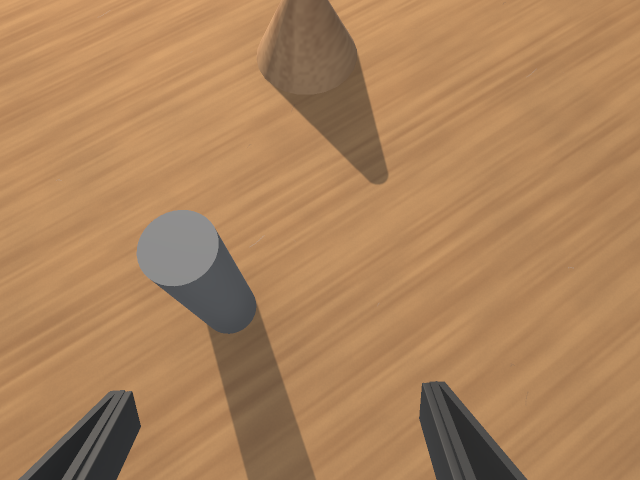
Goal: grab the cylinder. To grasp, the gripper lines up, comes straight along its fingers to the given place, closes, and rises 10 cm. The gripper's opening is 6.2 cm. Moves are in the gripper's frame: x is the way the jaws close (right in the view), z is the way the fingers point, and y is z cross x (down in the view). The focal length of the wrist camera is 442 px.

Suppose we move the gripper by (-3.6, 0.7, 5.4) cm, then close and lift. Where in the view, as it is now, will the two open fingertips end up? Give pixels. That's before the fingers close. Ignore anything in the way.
(92, 308) and (276, 303)

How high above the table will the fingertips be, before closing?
6.9 cm

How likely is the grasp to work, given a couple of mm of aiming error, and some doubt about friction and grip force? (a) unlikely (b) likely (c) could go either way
a

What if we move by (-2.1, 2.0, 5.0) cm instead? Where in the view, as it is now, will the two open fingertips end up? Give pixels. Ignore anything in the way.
(140, 344) and (321, 339)
